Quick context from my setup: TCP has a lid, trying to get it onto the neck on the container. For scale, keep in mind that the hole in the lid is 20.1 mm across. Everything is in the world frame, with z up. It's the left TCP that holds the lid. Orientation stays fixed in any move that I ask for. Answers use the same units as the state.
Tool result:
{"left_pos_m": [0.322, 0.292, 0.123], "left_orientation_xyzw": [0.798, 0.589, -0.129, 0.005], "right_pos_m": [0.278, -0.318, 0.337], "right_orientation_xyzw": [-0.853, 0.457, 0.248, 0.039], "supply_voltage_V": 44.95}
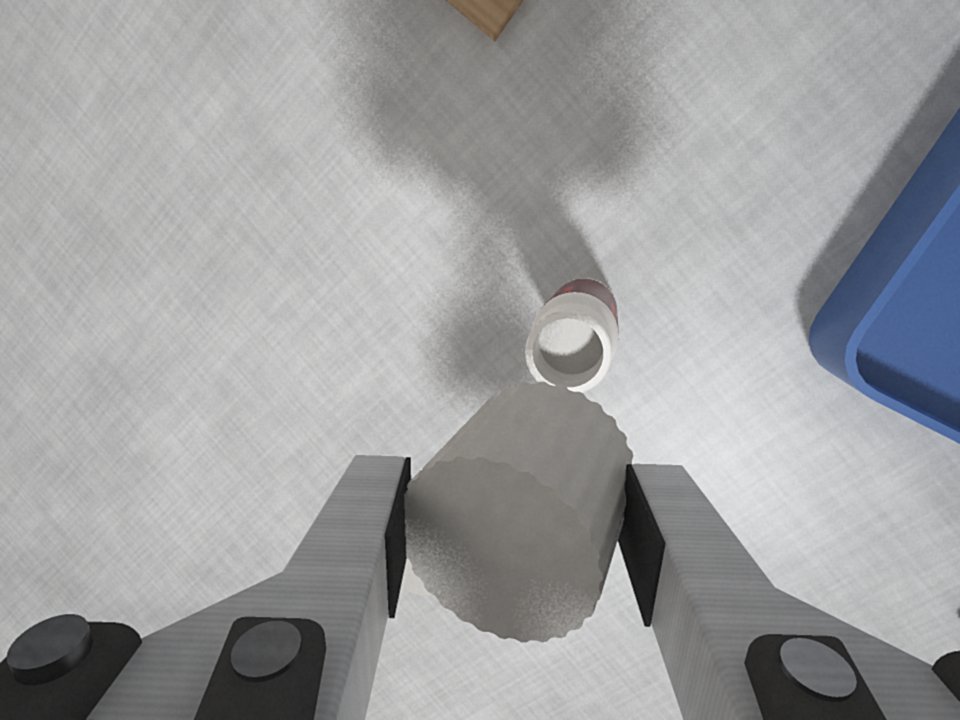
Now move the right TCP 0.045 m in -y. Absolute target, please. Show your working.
Now at [0.278, -0.318, 0.337]
Move by [0.000, -0.045, 0.000]
x: 0.278 + 0.000 = 0.278
y: -0.318 - 0.045 = -0.363
z: 0.337 + 0.000 = 0.337
So: [0.278, -0.363, 0.337]
